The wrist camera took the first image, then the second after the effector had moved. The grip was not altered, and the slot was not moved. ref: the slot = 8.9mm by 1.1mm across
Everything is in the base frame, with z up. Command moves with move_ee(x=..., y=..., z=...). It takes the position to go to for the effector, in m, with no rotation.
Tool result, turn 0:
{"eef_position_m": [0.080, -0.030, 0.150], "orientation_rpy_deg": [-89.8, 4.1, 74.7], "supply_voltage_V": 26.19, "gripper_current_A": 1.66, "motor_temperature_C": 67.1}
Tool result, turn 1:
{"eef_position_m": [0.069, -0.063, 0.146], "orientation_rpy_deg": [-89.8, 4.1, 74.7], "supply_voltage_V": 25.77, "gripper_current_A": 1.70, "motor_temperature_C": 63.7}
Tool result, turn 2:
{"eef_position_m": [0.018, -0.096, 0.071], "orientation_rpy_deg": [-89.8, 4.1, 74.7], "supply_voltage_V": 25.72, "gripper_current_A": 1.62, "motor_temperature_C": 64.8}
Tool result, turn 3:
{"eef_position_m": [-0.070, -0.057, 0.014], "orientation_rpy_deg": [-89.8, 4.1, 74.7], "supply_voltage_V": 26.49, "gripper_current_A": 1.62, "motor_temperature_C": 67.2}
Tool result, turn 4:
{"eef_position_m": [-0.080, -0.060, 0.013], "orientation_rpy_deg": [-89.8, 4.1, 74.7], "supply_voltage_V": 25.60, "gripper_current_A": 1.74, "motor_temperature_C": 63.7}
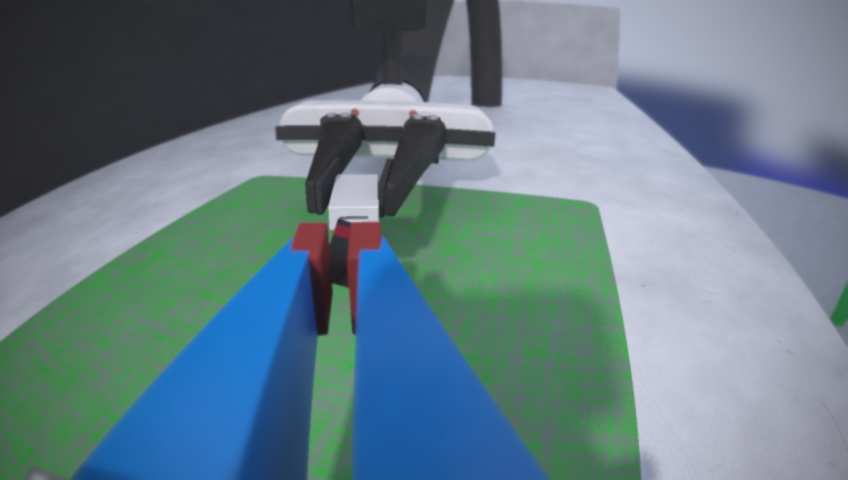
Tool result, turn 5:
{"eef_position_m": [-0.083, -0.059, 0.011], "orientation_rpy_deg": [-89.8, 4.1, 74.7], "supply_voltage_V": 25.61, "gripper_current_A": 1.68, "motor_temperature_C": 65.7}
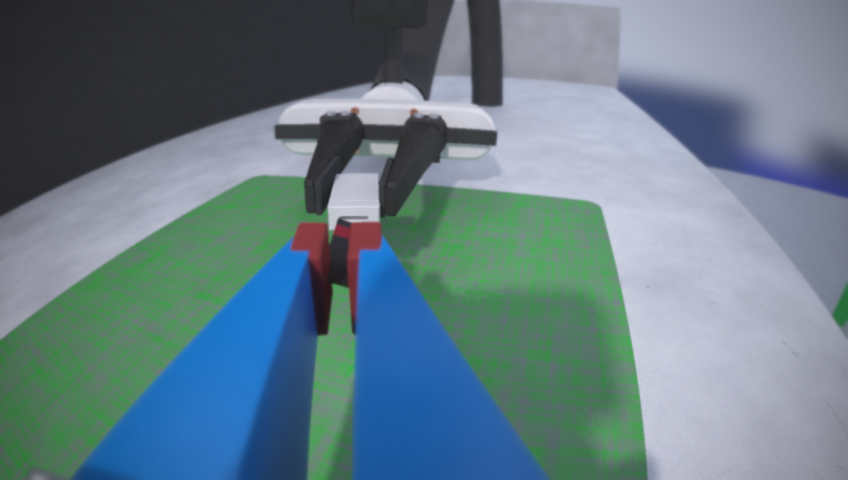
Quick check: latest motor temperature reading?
65.7 C

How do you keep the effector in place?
move_ee(x=-0.083, y=-0.059, z=0.011)
